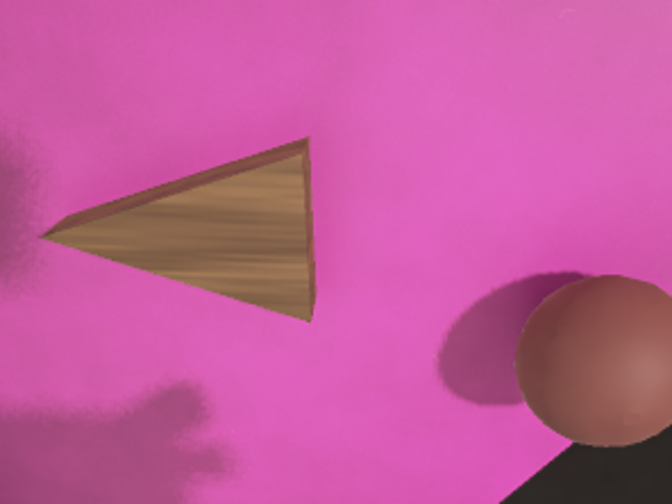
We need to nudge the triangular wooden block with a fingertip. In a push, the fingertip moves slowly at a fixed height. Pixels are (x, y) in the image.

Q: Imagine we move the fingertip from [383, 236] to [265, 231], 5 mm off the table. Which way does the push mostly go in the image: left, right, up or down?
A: left

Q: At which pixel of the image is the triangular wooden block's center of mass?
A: [224, 232]

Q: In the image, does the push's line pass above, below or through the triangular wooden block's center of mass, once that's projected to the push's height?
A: Through it

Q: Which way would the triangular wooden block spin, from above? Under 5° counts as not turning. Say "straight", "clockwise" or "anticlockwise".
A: straight
